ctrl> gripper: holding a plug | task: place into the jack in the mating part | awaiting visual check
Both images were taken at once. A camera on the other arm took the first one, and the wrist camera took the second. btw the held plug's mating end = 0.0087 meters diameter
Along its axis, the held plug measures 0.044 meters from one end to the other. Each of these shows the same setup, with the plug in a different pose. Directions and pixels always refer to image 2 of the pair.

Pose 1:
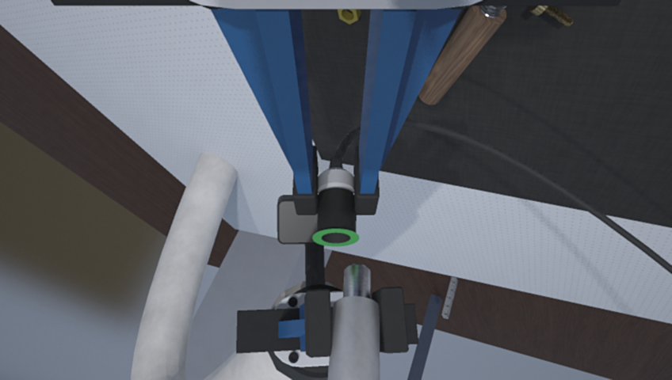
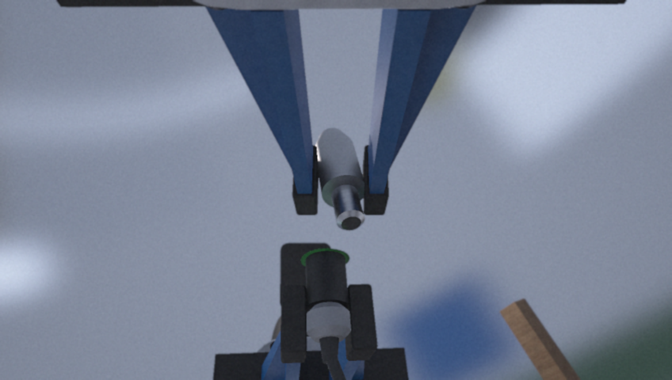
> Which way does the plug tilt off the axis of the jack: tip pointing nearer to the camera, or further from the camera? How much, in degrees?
nearer, 12°
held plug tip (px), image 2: [351, 223]
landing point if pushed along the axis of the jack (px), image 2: [353, 243]

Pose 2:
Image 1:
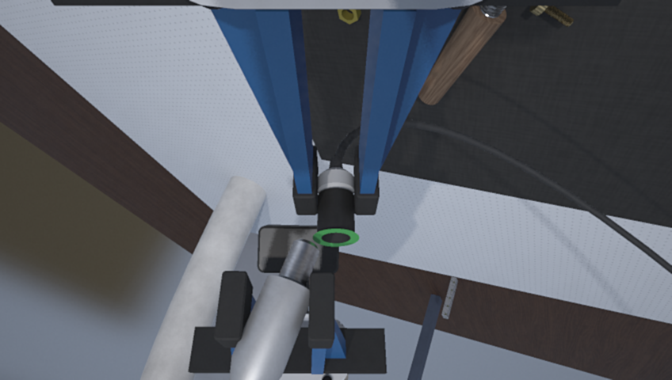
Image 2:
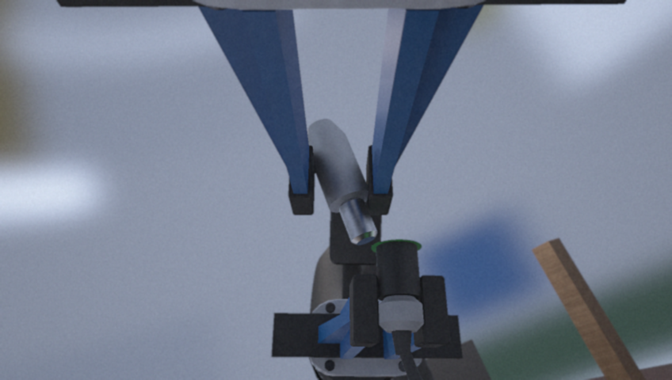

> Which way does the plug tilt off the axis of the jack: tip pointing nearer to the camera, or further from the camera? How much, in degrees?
further, 4°
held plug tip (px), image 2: [365, 240]
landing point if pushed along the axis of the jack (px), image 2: [366, 251]

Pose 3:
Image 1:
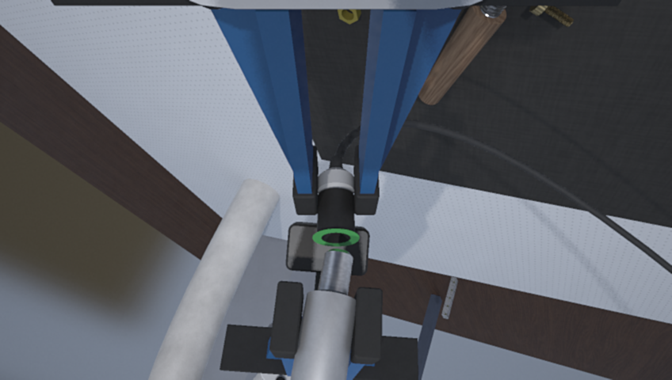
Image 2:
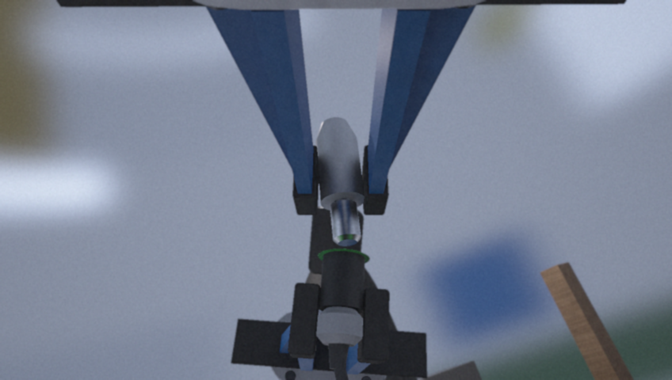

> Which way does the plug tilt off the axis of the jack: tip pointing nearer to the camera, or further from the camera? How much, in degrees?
further, 1°
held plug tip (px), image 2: [347, 242]
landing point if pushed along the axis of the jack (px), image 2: [346, 263]

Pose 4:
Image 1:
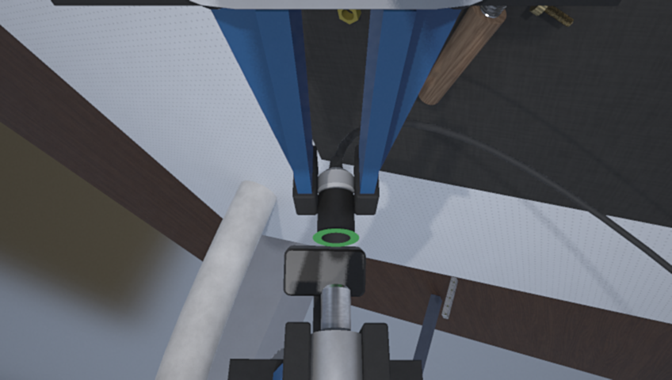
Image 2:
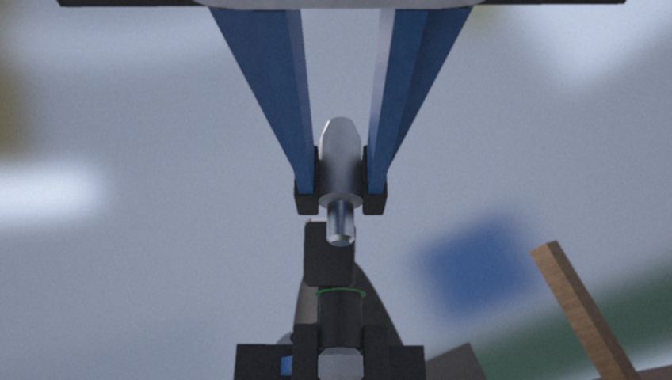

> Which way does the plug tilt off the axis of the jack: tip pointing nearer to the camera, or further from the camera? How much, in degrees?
0°
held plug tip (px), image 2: [340, 243]
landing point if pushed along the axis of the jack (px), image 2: [340, 294]
